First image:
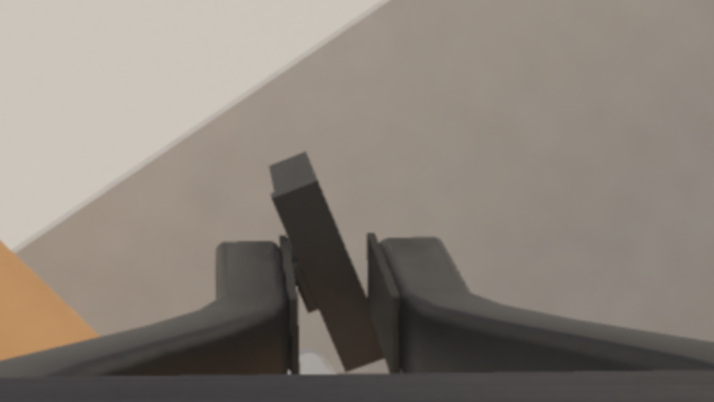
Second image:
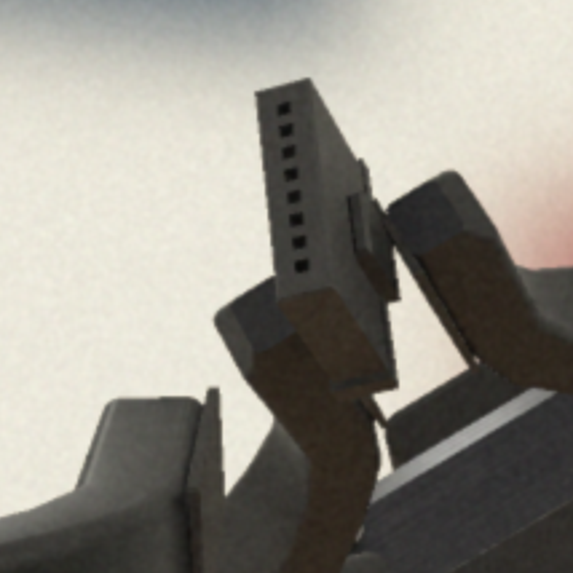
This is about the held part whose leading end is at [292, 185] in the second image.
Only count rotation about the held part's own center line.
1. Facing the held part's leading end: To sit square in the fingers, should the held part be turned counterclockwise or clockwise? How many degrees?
counterclockwise, 21°
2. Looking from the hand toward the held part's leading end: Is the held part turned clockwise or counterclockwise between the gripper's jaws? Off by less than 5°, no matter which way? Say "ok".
counterclockwise
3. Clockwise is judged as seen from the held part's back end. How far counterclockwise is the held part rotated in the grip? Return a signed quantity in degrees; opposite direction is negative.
21
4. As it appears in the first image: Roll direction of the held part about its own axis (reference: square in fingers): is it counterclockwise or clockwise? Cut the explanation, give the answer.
counterclockwise
